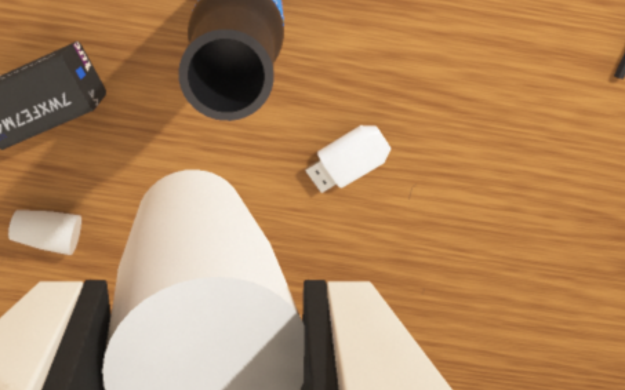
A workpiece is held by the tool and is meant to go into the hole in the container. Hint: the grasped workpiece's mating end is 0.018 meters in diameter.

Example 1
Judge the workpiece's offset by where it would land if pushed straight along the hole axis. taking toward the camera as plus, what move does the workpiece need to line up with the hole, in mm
-1.6 mm
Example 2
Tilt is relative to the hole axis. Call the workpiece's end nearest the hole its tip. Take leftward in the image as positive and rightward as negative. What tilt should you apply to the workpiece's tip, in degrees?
-10°
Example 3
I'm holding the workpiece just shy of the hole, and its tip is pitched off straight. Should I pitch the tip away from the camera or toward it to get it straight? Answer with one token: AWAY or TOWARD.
TOWARD
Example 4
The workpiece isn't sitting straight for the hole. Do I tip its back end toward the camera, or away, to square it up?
Away
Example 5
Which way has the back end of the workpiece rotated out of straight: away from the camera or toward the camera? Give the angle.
Toward the camera, 3°
